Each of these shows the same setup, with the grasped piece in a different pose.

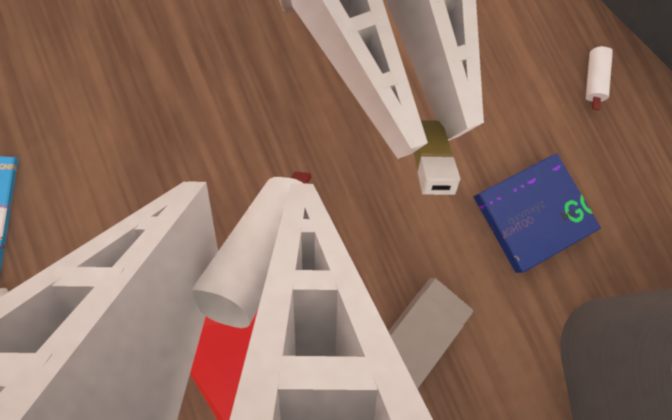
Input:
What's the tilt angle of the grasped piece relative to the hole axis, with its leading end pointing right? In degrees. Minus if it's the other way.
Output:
+19

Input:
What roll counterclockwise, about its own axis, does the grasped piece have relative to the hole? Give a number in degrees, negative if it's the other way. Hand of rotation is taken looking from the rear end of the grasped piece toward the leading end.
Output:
+12

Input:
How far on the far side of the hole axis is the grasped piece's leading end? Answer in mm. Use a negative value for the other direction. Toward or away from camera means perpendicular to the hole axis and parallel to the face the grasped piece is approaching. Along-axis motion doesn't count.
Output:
-10

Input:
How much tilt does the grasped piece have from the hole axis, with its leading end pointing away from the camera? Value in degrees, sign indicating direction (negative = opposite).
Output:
+3

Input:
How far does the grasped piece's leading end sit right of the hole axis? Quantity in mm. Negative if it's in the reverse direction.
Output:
-29
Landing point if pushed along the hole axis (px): (303, 167)

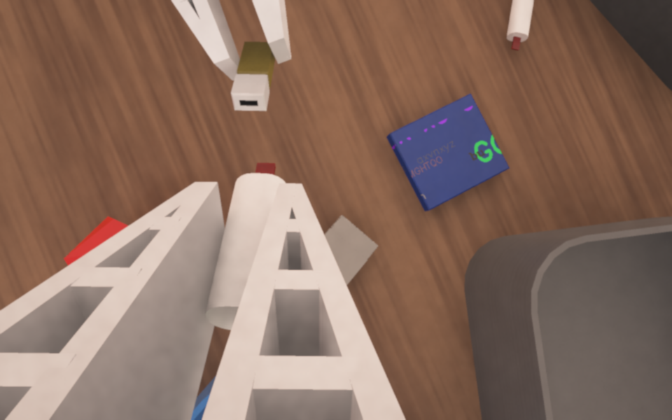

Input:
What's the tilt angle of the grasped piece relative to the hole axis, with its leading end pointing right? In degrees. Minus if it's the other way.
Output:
+1

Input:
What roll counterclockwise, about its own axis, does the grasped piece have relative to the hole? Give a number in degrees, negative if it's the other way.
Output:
0

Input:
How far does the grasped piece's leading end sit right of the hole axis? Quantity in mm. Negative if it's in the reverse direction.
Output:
+6
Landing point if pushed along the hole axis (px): (275, 108)

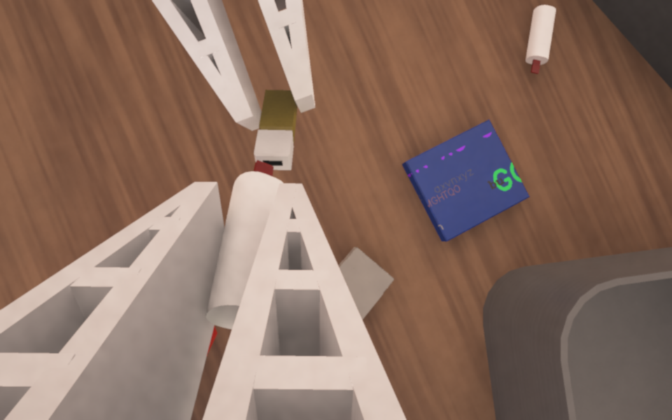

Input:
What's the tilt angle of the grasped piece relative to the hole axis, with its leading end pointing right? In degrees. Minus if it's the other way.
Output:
0

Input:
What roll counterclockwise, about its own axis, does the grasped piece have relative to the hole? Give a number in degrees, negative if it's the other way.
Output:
-30

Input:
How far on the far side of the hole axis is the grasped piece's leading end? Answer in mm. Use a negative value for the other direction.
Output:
-1

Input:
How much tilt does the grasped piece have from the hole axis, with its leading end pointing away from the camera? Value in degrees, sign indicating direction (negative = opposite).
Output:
0

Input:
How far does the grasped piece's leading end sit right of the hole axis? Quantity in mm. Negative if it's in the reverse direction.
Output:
-2
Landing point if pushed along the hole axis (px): (265, 157)

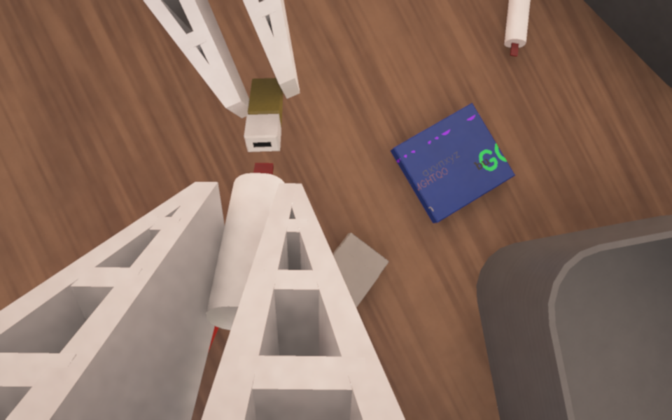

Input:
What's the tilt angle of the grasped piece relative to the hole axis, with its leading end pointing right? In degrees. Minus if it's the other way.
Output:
+3

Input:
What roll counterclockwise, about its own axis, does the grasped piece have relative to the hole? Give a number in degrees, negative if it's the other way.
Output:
-2

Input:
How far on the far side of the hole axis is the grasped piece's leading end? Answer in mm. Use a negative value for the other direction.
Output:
-4

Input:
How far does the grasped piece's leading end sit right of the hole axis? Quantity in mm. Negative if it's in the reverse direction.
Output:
+1
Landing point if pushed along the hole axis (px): (267, 131)

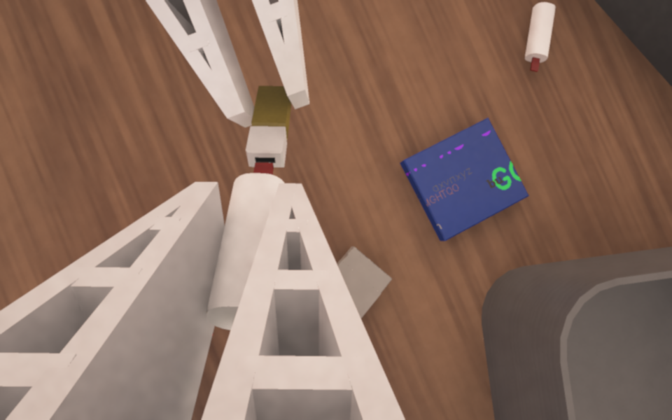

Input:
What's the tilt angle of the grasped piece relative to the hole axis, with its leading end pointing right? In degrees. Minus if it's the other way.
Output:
0

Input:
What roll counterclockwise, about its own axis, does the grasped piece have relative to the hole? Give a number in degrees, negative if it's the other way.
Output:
0

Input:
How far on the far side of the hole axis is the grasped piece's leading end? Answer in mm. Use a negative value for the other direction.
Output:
0

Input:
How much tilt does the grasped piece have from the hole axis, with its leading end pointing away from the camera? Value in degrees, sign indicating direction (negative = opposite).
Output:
0

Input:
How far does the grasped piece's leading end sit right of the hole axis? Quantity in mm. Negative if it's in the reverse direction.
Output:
0
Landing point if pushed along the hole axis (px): (265, 160)

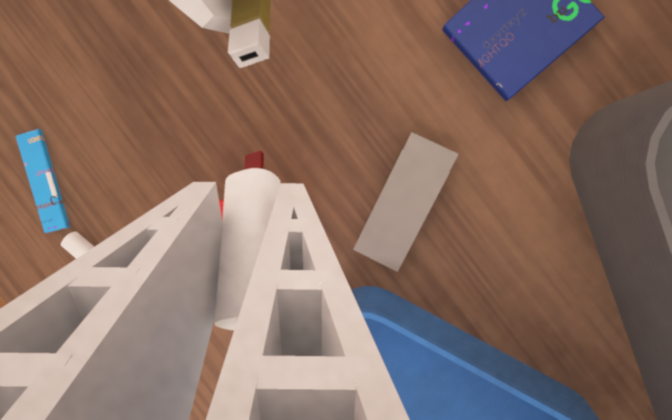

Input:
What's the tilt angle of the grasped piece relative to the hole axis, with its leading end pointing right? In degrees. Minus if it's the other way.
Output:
0

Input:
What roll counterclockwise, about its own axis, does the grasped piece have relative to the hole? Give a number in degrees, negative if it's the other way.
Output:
+4

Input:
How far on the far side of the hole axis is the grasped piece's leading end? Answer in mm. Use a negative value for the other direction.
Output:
+3

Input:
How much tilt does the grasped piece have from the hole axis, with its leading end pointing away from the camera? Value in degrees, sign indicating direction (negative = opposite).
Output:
0

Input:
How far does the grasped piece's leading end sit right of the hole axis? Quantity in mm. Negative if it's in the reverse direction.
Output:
+2
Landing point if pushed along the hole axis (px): (257, 69)

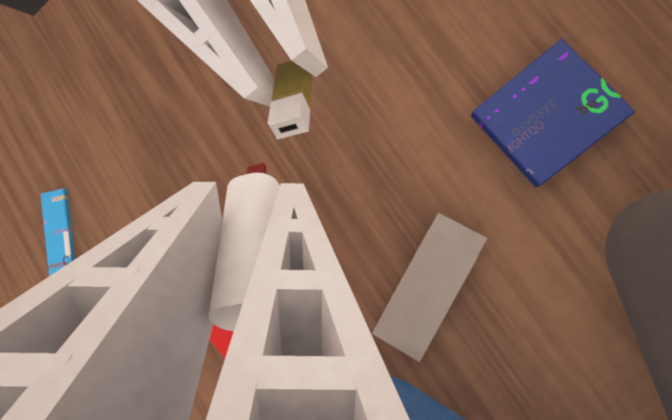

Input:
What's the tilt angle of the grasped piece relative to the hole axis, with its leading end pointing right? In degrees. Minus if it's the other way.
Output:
-3

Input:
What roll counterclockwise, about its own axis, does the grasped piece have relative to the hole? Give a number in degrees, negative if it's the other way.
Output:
-4

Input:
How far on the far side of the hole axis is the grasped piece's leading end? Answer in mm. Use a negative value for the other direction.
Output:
+4

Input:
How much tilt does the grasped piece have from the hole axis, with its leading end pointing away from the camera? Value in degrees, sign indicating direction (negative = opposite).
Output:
+2

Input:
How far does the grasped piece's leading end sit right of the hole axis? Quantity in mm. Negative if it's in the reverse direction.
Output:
-5
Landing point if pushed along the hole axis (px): (261, 137)
